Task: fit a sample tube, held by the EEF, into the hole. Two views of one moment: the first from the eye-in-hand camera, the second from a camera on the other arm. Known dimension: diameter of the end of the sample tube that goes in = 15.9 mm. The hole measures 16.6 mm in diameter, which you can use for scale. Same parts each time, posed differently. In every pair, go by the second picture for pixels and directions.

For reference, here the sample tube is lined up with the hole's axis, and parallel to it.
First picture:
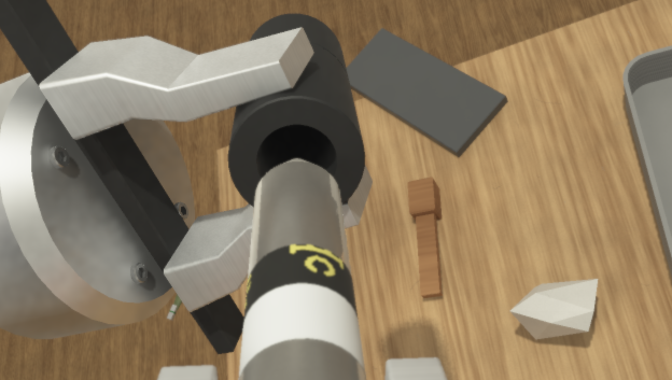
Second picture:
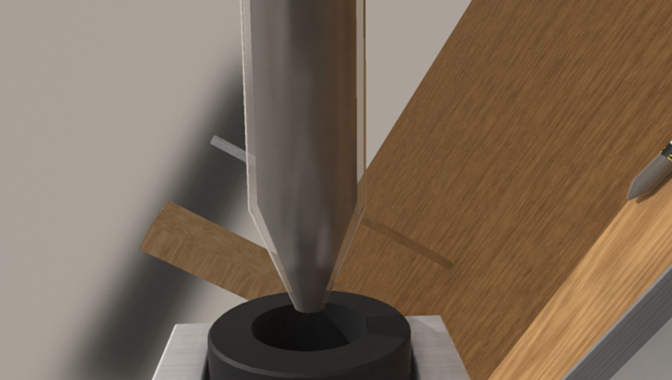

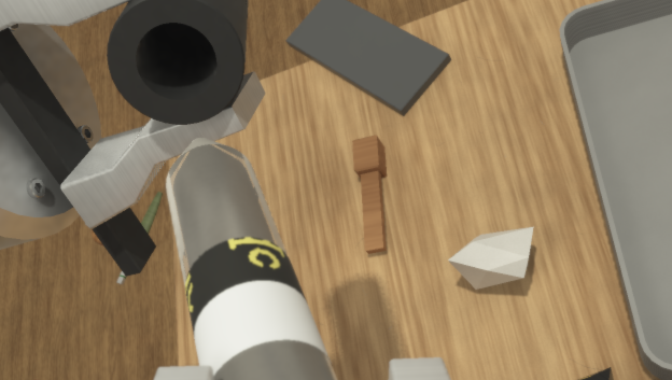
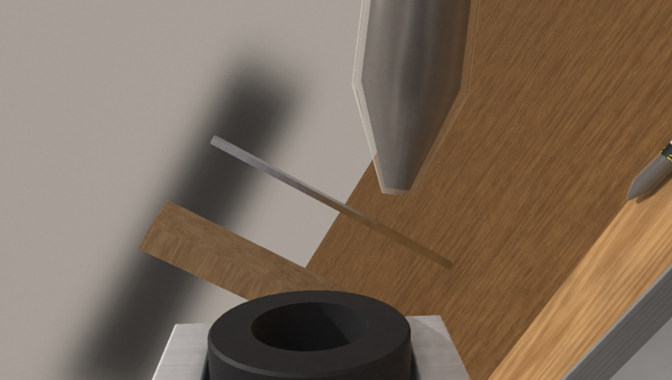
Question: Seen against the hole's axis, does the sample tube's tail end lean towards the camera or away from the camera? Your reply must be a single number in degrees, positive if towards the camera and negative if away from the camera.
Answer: -9

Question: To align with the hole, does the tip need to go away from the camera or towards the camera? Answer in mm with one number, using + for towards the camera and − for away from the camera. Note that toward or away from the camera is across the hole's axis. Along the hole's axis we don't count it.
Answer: 1.4
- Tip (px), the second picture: x=396, y=194
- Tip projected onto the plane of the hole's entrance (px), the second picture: x=395, y=320
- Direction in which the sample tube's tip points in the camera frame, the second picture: [-0.12, 0.99, 0.01]

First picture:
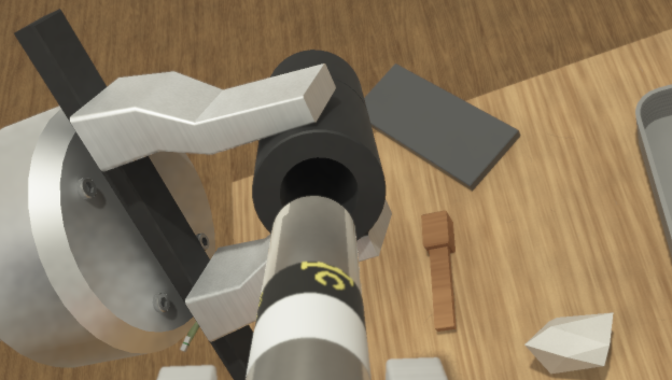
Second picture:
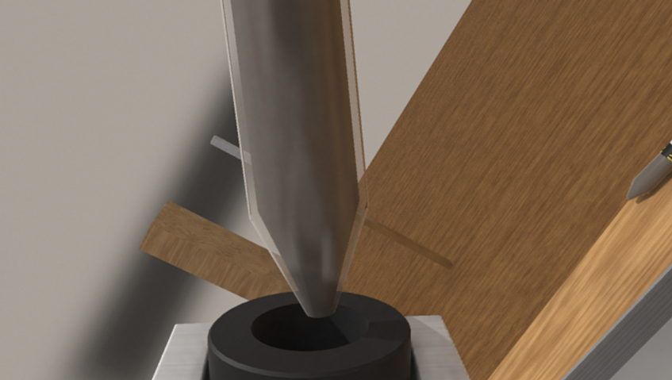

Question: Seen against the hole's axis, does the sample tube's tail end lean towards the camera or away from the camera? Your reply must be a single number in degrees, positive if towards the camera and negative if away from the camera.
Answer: 0

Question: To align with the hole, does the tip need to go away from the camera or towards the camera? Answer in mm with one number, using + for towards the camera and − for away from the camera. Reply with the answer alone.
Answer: -1.7
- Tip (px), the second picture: x=321, y=311
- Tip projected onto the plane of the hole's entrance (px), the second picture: x=321, y=329
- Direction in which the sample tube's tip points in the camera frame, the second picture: [0.10, 0.98, 0.16]

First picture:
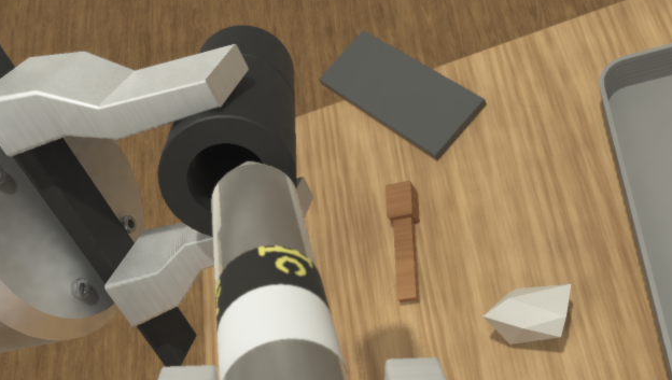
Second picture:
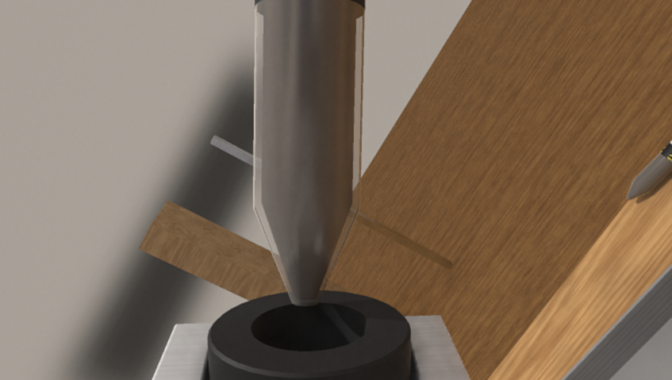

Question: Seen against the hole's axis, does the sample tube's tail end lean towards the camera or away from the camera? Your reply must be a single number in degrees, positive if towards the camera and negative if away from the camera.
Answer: -6

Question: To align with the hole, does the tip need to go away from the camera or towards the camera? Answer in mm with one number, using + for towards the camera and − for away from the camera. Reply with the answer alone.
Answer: 5.4
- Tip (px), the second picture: x=305, y=302
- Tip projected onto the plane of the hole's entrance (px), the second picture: x=305, y=309
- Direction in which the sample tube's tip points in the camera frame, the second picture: [-0.02, 1.00, 0.06]

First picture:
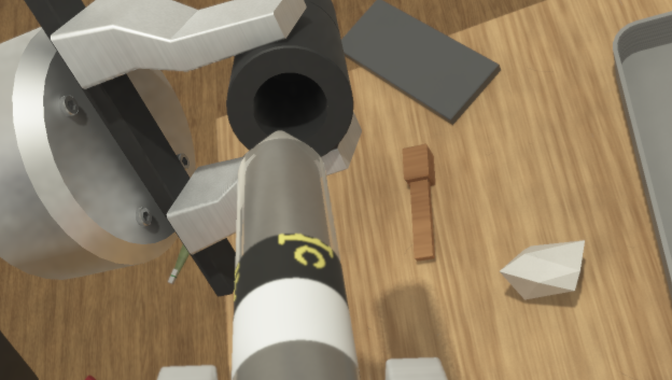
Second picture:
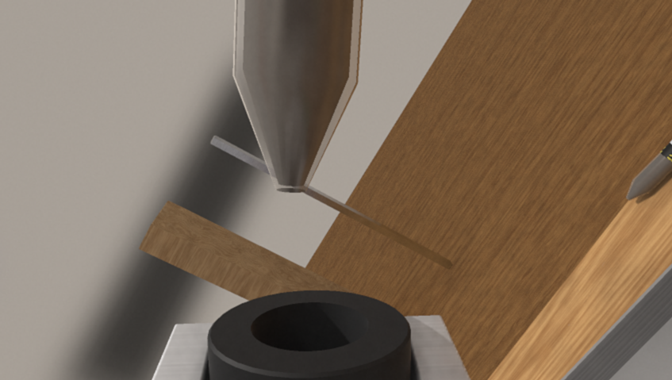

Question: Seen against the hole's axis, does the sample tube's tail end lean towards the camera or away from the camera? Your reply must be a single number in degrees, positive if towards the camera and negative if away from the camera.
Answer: -1

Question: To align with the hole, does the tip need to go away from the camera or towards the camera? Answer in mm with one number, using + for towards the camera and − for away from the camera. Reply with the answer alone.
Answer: -1.4
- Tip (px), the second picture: x=291, y=190
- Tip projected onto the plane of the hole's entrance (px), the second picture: x=294, y=328
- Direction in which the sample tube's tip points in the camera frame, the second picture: [-0.06, 0.99, 0.15]

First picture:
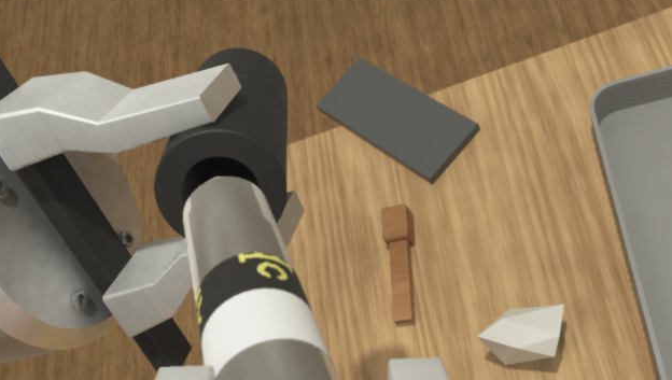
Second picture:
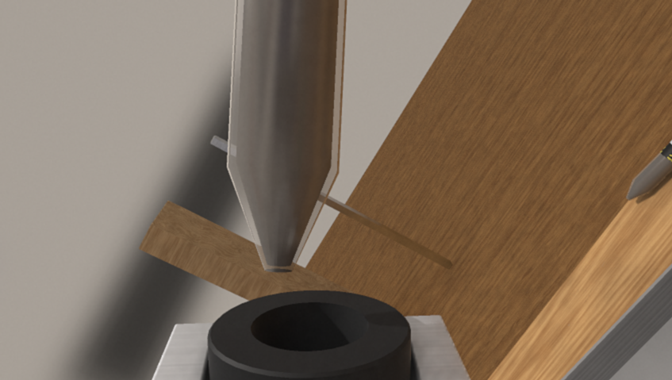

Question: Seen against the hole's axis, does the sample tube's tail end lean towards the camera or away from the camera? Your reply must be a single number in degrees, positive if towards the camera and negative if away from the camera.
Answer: -10

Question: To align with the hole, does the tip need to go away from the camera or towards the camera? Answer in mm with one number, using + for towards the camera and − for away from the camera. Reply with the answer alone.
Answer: 2.5
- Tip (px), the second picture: x=278, y=270
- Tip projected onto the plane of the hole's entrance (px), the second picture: x=280, y=318
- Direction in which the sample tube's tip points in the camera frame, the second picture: [-0.05, 1.00, -0.02]
